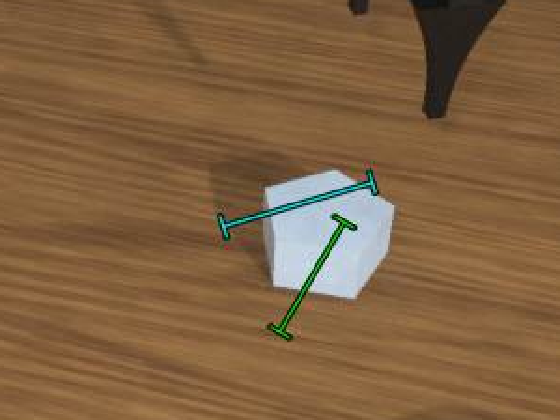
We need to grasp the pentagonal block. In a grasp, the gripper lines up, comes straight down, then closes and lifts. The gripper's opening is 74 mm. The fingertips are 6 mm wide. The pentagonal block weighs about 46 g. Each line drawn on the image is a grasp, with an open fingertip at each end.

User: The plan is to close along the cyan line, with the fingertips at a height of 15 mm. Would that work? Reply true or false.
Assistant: true
